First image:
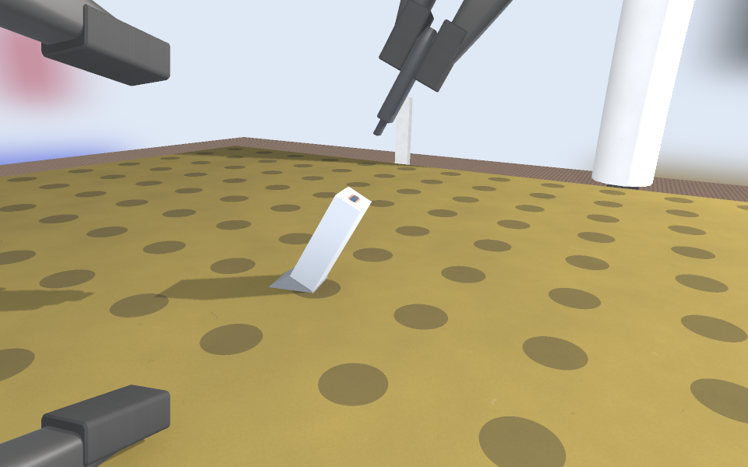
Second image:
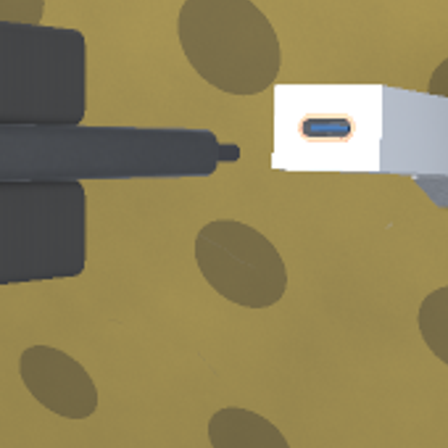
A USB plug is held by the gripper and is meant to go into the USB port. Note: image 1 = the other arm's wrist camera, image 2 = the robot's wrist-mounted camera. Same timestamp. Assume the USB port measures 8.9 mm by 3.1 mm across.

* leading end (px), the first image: (376, 134)
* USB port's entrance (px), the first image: (354, 198)
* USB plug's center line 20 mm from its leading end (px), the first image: (399, 91)
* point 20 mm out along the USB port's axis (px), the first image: (375, 162)
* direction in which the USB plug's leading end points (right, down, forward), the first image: [-0.48, 0.82, 0.31]
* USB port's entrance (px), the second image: (326, 127)
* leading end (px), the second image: (216, 152)
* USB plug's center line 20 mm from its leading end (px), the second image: (96, 152)
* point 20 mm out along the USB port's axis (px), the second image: (249, 119)
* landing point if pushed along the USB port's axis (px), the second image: (343, 160)
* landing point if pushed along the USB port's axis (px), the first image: (342, 194)
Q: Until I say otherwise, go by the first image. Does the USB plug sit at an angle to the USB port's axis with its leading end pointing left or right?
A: right
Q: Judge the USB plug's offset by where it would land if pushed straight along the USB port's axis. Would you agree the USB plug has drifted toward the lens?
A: Yes
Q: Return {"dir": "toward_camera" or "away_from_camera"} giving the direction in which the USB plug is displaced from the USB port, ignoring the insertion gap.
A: {"dir": "toward_camera"}
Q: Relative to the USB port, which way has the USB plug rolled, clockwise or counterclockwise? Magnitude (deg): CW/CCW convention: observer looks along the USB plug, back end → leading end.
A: counterclockwise, 1 deg
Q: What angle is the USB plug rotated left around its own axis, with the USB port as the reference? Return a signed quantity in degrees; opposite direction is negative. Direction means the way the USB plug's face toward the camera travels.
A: -1
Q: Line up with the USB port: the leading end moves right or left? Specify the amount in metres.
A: right, 0.0055 m
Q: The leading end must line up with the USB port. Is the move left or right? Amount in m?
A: right, 0.0055 m
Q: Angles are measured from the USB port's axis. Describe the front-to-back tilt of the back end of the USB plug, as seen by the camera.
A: Leaning away from the camera
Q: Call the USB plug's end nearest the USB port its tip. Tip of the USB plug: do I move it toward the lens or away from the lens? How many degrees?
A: Away from the lens, 4°
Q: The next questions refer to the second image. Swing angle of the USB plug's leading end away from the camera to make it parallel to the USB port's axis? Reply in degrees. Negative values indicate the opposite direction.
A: 4
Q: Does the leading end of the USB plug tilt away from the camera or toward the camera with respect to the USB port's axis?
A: toward
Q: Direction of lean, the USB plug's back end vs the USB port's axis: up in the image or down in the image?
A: down
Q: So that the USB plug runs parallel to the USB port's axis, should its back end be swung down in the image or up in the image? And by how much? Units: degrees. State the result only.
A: up, 3 deg
